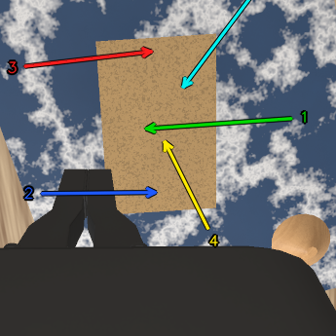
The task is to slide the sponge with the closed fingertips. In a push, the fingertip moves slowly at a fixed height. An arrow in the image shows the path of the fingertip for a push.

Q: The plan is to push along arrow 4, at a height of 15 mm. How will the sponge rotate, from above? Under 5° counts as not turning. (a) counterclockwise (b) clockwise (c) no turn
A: c
